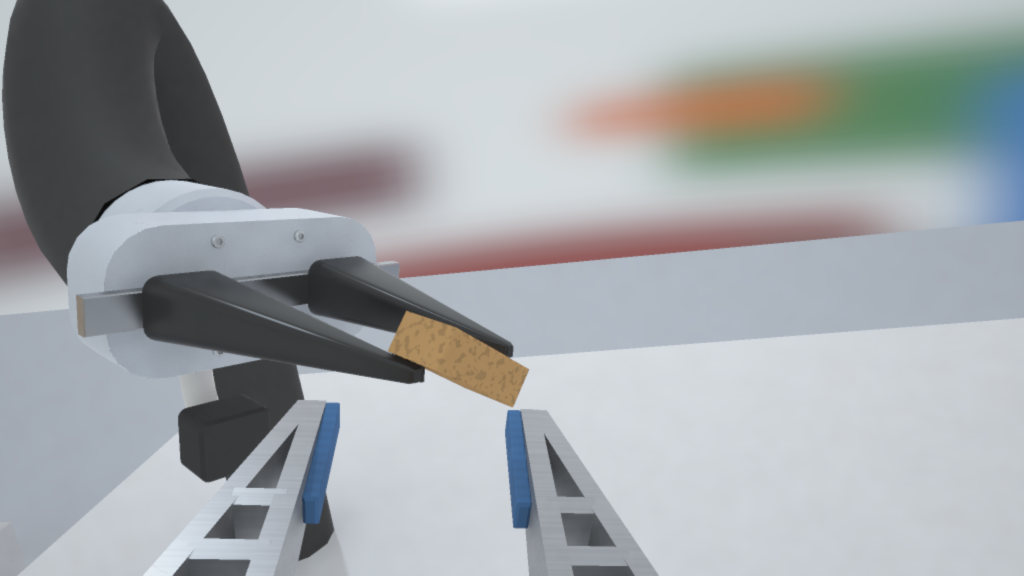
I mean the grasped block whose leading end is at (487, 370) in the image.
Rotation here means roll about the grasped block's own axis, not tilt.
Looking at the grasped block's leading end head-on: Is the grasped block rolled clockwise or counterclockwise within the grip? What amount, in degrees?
Clockwise, 29.7 deg
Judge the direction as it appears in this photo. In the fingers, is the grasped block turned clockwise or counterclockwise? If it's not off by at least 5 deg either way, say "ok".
Clockwise
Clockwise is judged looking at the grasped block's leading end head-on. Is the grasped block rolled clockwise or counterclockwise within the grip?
Clockwise
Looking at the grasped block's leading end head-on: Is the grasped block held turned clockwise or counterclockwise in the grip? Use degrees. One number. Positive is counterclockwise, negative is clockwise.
-29.7
